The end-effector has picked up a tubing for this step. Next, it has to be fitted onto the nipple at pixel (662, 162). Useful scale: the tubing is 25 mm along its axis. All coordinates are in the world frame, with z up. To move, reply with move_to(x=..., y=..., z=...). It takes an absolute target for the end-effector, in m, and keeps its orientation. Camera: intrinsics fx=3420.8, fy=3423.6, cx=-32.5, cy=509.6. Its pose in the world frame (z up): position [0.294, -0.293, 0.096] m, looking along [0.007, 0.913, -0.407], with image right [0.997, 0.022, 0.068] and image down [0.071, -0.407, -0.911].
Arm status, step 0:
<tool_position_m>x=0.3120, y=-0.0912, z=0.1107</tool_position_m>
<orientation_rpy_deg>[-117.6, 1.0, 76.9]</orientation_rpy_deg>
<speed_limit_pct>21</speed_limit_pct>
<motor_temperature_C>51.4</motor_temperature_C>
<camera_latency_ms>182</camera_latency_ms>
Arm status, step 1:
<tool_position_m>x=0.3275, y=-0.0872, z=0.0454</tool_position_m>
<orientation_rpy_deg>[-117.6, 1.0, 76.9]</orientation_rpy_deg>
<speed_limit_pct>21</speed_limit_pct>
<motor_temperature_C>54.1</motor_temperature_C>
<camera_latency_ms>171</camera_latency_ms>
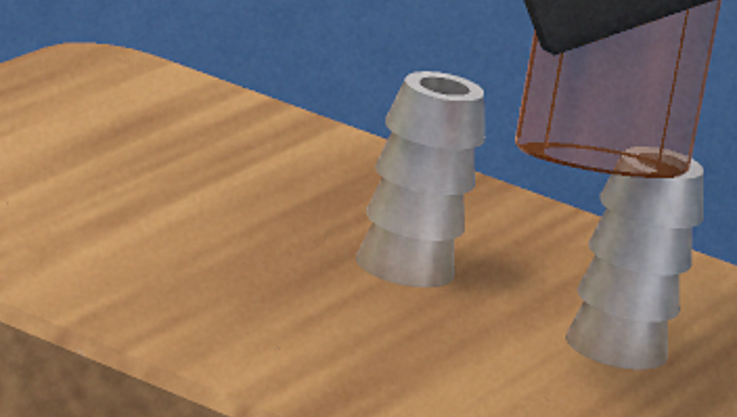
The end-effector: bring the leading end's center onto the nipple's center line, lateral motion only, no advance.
move_to(x=0.3329, y=-0.0803, z=0.0453)

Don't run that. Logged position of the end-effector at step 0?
x=0.3120, y=-0.0912, z=0.1107

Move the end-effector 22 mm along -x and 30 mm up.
move_to(x=0.3055, y=-0.0872, z=0.0754)
